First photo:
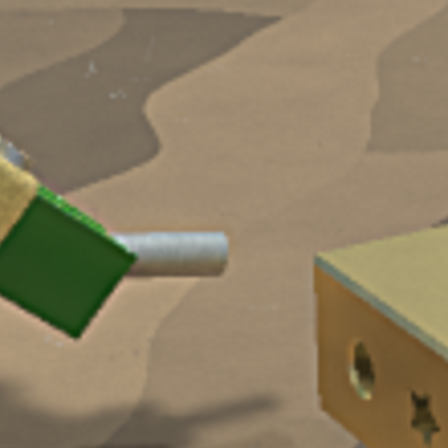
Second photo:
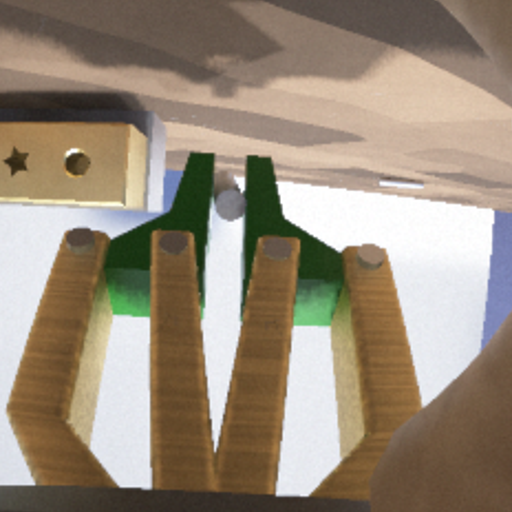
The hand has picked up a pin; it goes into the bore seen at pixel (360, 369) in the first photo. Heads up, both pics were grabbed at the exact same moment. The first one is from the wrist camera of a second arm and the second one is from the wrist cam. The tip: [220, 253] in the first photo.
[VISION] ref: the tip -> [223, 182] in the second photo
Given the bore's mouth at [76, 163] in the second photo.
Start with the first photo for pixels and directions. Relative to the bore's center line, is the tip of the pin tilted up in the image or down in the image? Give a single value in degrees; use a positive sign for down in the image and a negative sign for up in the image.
10

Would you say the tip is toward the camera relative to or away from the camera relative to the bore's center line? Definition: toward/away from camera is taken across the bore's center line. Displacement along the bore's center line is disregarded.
away

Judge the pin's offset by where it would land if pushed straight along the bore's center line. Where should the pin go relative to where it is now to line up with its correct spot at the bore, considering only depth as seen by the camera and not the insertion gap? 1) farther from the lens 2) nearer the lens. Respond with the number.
2
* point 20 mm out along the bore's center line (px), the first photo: [199, 409]
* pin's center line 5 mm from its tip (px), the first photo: [182, 254]
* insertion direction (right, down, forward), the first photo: [0.82, -0.13, 0.56]
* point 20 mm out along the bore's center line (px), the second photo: [50, 155]
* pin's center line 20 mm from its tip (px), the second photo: [227, 194]
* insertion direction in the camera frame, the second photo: [-0.04, -0.05, 1.00]
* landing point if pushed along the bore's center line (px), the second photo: [223, 182]
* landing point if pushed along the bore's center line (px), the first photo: [234, 250]

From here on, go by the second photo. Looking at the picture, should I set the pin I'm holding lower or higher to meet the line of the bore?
higher

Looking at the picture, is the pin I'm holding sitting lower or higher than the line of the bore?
lower
